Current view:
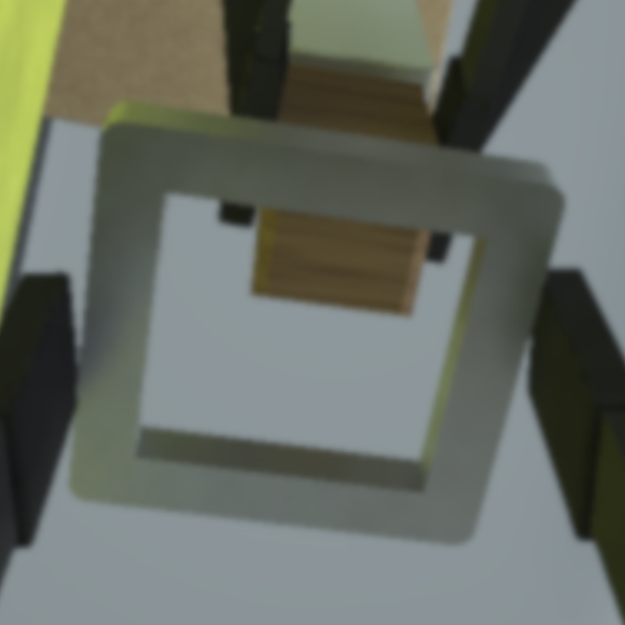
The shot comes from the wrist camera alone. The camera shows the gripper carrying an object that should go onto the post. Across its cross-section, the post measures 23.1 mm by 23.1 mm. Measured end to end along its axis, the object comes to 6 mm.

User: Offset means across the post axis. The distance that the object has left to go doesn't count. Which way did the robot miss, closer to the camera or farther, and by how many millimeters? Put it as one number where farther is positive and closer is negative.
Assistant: -1.1 mm

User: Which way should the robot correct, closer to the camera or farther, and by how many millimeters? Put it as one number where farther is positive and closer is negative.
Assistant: +1.1 mm

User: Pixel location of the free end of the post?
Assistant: (345, 241)

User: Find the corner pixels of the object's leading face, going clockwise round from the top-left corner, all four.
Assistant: (110, 96), (559, 164), (464, 513), (76, 466)

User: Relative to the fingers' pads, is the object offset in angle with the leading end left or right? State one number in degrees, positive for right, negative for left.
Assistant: 0.6

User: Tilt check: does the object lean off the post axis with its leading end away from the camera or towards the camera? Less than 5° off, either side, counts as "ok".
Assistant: ok

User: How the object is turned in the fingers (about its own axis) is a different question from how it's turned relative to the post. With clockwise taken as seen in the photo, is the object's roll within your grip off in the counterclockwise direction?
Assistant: No

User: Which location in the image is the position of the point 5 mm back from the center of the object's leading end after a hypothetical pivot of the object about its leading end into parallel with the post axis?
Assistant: (303, 347)

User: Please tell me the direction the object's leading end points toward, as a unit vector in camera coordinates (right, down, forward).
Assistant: [-0.02, -0.42, 0.91]

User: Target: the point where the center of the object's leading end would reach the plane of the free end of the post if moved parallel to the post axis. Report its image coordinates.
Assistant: (305, 235)

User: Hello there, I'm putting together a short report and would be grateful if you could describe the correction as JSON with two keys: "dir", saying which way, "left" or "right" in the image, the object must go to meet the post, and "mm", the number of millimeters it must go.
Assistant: {"dir": "right", "mm": 5.4}

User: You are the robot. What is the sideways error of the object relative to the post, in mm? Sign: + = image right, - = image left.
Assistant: -5.4 mm
